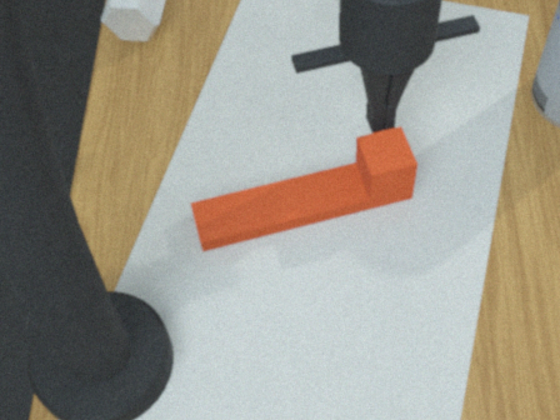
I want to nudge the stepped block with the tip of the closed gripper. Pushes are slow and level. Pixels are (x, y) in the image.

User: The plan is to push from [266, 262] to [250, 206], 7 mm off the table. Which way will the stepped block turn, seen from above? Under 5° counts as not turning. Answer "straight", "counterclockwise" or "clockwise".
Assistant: clockwise
